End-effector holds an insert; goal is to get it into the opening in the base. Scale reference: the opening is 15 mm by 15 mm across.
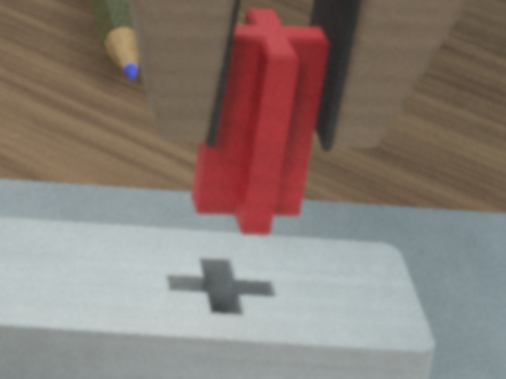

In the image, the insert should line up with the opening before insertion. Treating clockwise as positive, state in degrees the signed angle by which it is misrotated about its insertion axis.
-4°
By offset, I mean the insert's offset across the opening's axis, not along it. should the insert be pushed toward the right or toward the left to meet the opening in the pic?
toward the left
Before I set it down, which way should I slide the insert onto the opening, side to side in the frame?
Left
